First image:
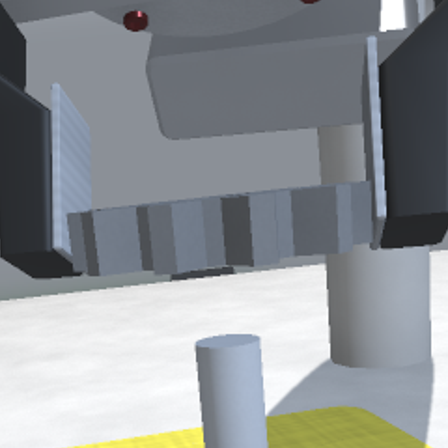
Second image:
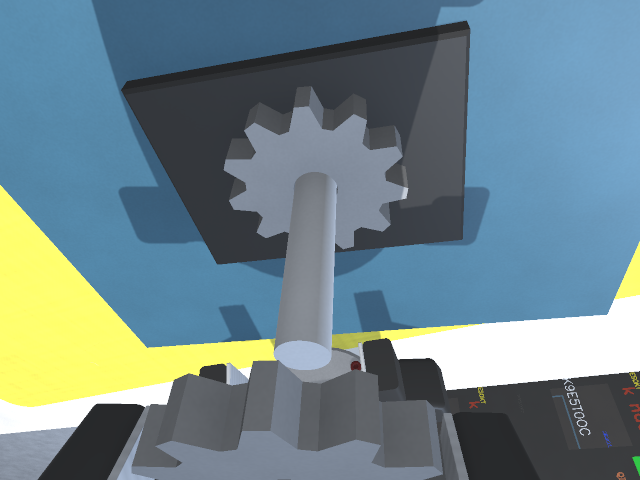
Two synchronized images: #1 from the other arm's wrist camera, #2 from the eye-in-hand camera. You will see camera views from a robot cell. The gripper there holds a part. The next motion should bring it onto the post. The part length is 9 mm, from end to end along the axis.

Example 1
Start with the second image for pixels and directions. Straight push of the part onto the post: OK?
Yes. It's lined up and straight, so guide it straight on.
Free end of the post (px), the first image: (227, 340)
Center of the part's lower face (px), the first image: (219, 254)
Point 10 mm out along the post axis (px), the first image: (222, 282)
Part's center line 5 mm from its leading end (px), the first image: (217, 224)
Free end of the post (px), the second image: (302, 356)
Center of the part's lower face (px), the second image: (296, 431)
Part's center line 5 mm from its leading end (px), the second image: (293, 462)
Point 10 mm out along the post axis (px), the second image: (298, 405)
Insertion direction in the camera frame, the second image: [0.04, -0.74, 0.68]
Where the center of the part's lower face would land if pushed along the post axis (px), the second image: (302, 355)
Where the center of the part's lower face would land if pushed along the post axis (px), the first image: (226, 340)
